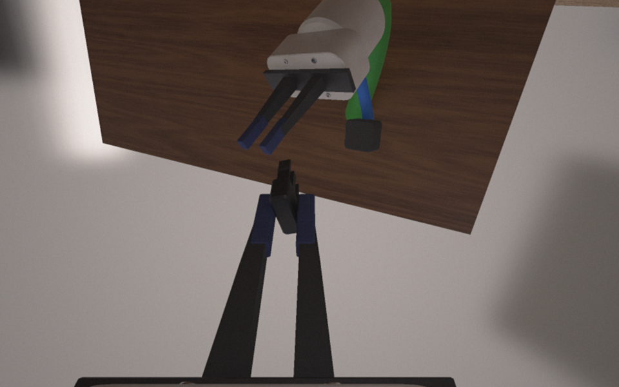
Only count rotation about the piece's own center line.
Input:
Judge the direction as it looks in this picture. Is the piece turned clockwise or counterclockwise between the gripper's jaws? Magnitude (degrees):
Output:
13.6 degrees counterclockwise
